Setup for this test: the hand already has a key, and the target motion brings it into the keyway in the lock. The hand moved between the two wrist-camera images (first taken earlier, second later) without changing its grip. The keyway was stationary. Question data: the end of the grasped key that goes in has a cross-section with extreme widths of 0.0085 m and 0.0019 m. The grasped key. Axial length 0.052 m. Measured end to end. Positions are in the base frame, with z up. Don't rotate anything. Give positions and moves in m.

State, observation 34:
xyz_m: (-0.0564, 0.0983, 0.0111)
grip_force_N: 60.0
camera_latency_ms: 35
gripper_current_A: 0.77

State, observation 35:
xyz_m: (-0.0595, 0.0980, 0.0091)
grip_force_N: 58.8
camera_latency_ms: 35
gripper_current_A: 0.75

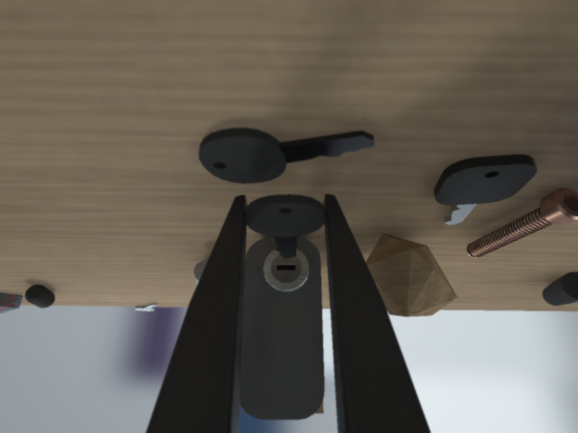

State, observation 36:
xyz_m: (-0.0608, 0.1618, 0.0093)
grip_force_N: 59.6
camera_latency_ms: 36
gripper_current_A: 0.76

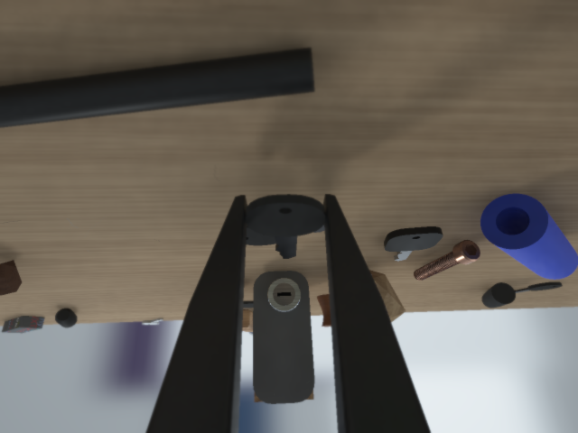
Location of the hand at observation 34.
(-0.0564, 0.0983, 0.0111)
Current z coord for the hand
0.0093
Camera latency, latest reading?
36 ms
